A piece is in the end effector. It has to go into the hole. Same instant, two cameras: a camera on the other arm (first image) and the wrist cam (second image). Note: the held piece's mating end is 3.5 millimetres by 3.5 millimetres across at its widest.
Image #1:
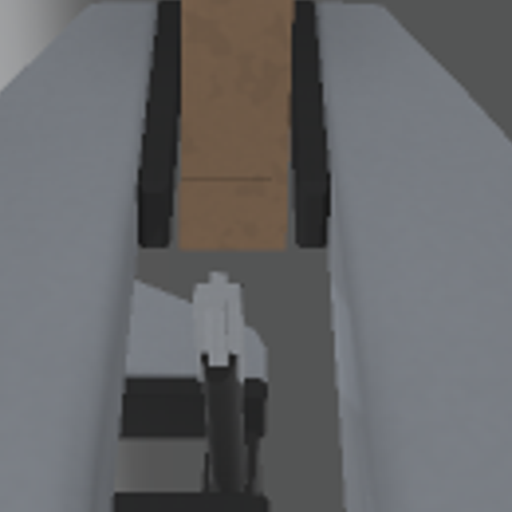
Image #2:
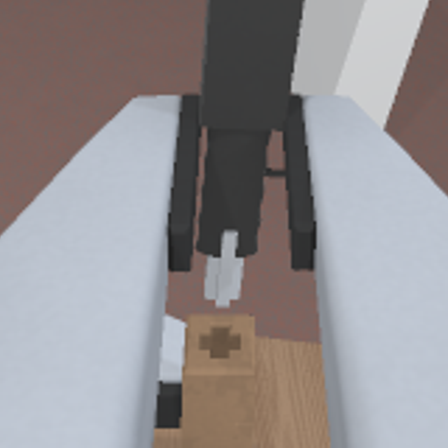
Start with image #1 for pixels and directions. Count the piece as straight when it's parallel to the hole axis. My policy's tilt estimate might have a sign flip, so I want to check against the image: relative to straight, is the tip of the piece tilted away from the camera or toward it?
The tip is tilted toward the camera.

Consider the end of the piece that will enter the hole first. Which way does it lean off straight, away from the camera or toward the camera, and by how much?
Toward the camera, 4°

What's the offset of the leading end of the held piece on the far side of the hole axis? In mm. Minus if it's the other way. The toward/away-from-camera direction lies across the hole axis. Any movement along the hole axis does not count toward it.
0

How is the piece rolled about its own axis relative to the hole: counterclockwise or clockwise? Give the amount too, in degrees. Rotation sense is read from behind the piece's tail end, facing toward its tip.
counterclockwise, 4°

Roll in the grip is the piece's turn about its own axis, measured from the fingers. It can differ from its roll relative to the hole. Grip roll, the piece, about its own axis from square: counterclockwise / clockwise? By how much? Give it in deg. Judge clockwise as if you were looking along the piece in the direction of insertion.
counterclockwise, 5°

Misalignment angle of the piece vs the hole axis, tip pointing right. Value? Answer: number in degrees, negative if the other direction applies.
-3

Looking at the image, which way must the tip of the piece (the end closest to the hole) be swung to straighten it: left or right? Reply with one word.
right
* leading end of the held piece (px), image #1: (217, 291)
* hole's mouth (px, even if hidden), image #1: (233, 215)
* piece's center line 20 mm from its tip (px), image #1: (228, 481)
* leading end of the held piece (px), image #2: (221, 294)
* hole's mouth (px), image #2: (219, 340)
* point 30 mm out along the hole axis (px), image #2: (226, 86)
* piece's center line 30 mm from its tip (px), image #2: (251, 21)
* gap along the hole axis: 7 mm
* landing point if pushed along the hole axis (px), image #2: (219, 350)
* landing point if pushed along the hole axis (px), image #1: (218, 214)

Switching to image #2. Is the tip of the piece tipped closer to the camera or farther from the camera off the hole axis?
closer

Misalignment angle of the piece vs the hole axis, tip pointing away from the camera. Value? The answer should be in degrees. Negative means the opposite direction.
-3
